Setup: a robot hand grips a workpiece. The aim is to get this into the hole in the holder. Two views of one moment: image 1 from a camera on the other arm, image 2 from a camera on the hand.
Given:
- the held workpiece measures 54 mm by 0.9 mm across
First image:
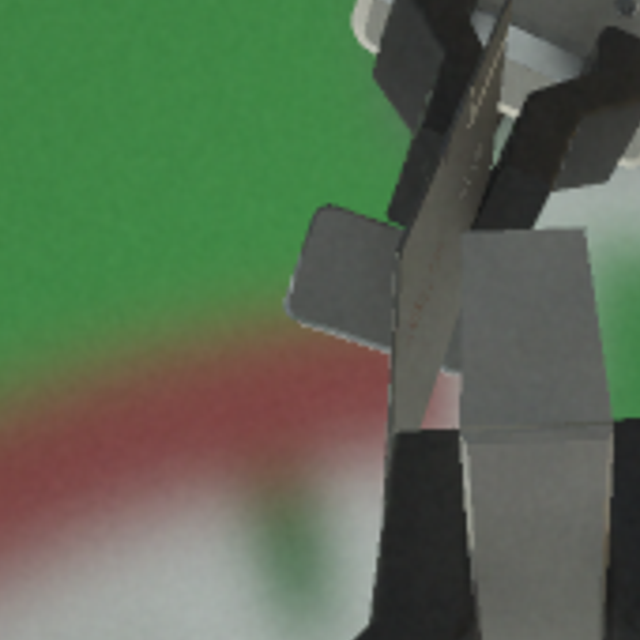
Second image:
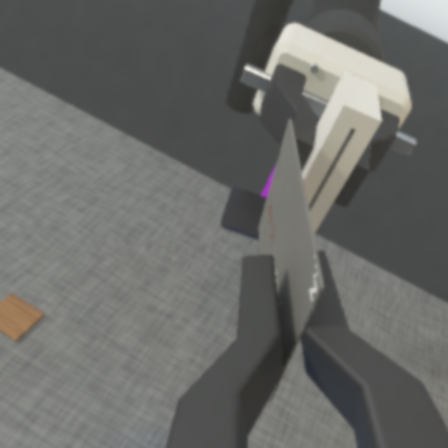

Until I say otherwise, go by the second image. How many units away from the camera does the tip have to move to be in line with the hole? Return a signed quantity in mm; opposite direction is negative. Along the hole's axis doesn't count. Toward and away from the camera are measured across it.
0.6
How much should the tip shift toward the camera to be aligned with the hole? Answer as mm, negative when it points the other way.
-0.6
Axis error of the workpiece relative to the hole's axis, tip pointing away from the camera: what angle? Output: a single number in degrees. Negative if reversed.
-2
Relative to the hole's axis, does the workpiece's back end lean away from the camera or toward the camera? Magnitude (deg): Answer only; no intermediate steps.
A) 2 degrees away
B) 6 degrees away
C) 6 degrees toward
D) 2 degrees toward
A
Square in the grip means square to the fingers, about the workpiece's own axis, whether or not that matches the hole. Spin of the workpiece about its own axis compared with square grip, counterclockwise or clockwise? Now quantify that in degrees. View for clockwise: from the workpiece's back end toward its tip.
16 degrees clockwise
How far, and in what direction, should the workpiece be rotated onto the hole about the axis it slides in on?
8 degrees clockwise
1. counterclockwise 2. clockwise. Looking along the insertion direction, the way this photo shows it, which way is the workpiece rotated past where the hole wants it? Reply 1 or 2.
1
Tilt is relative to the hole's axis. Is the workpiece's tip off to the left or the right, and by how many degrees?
The left, 11°
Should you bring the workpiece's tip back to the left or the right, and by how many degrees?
The right, 11°
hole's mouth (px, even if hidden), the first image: x=527, y=428
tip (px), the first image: x=390, y=406
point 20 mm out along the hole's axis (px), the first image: x=522, y=342
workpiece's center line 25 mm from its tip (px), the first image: x=428, y=304
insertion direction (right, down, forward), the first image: [-0.01, 0.68, -0.74]
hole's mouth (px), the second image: x=321, y=186
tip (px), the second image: x=273, y=178
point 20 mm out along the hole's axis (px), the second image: x=319, y=213
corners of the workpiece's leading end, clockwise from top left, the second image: x=288, y=121, x=290, y=122, x=261, y=225, x=259, y=225
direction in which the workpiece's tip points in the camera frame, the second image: [-0.04, -0.69, 0.73]
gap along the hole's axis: 0.6 mm
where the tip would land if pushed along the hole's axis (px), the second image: x=273, y=177
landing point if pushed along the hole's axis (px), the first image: x=390, y=408
